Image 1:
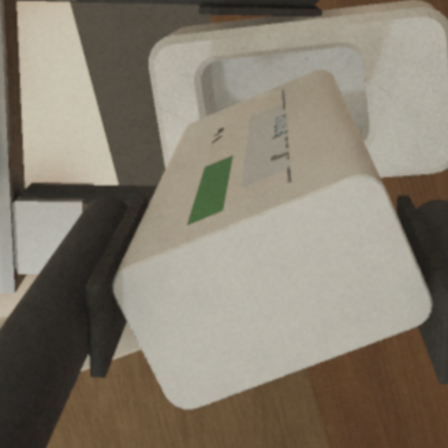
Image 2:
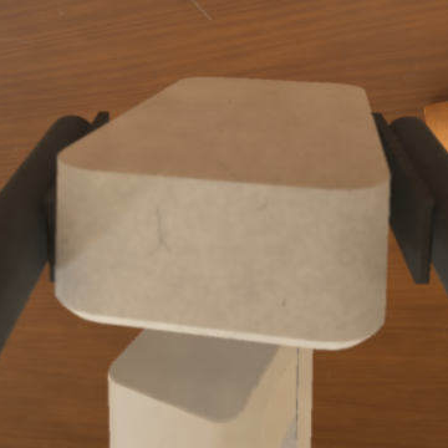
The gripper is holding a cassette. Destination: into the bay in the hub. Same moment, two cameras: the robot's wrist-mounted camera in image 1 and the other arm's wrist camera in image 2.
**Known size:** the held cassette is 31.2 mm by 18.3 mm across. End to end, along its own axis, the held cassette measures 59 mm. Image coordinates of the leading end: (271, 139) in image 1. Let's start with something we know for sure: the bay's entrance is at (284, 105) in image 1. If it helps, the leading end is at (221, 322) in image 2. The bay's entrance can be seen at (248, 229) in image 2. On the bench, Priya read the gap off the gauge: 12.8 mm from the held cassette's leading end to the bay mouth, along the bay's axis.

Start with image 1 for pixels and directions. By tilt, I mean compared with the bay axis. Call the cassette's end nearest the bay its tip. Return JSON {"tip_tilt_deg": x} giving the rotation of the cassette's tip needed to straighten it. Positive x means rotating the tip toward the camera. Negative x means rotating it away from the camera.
{"tip_tilt_deg": 3}

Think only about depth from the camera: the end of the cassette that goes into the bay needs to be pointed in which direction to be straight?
Toward the camera

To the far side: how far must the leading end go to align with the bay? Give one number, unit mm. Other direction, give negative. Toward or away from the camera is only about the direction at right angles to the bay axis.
-3.6

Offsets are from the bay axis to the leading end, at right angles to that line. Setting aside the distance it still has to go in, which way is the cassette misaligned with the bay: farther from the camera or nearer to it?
Farther

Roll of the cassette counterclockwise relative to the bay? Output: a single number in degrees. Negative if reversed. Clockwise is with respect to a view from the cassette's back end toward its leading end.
16

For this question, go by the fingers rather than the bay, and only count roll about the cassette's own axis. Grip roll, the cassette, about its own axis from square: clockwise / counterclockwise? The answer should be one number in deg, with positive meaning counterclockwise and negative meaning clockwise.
24

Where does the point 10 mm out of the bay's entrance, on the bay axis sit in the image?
(279, 118)

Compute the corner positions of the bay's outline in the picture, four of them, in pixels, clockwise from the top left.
(196, 63), (361, 46), (371, 148), (211, 161)

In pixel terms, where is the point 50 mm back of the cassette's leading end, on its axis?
(271, 260)

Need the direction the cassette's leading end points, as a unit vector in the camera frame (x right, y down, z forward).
[0.04, -0.20, 0.98]

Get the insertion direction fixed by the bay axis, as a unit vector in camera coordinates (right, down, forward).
[0.14, -0.22, 0.97]

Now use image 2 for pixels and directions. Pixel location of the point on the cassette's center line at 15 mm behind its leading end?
(221, 418)

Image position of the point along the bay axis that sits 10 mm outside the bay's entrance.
(246, 299)

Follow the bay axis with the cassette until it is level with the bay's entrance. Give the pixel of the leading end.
(224, 232)

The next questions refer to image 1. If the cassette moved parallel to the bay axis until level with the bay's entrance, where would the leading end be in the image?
(278, 121)

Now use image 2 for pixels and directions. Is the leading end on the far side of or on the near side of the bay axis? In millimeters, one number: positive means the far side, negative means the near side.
-1.1

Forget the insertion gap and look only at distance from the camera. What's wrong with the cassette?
Too close to the camera.
